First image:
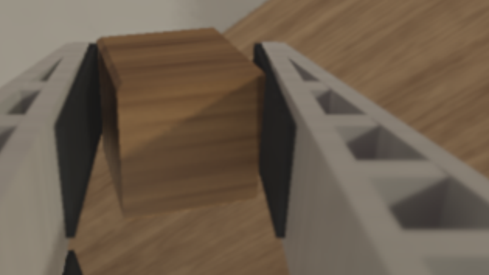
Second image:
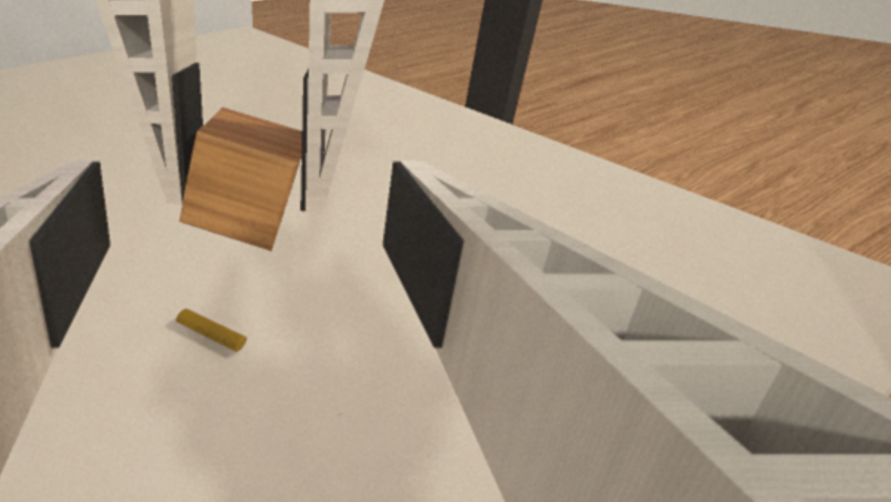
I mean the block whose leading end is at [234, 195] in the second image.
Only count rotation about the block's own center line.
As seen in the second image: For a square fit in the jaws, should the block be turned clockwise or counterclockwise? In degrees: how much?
Counterclockwise, 15°

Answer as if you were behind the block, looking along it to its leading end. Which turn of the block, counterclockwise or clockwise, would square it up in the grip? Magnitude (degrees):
Clockwise, 15°

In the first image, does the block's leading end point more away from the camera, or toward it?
Away
